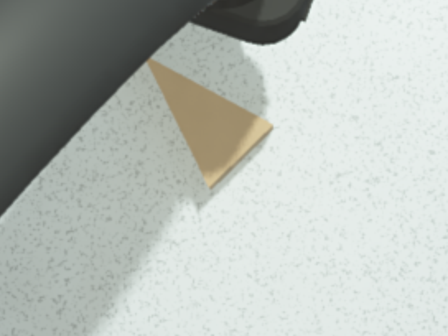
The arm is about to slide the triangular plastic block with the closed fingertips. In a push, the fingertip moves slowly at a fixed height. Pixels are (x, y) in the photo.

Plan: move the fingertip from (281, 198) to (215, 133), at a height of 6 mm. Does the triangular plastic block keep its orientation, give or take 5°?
Yes
